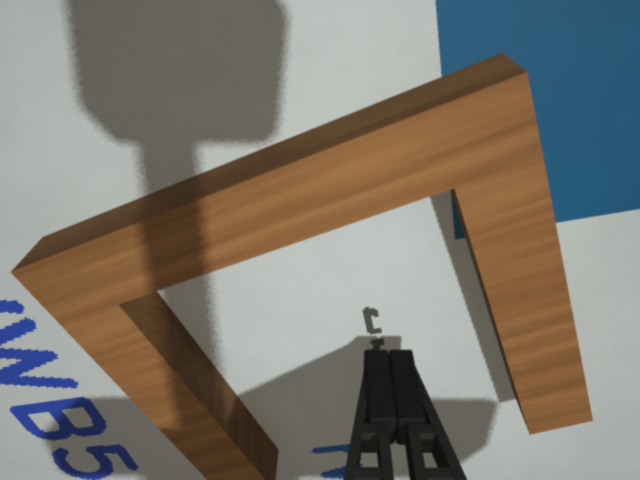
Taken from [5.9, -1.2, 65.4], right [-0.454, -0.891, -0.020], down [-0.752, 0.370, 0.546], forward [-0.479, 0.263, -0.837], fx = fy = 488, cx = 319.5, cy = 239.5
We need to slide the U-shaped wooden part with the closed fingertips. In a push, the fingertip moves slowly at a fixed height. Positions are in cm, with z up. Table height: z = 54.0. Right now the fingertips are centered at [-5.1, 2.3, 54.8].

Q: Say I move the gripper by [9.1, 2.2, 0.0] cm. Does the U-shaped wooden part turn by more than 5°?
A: No.

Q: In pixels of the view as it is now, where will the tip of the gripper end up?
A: [148, 140]

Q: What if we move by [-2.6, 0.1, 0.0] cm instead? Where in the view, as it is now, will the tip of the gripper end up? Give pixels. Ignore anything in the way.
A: [414, 411]

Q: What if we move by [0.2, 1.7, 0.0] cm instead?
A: [336, 374]

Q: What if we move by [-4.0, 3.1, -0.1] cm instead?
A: [351, 453]
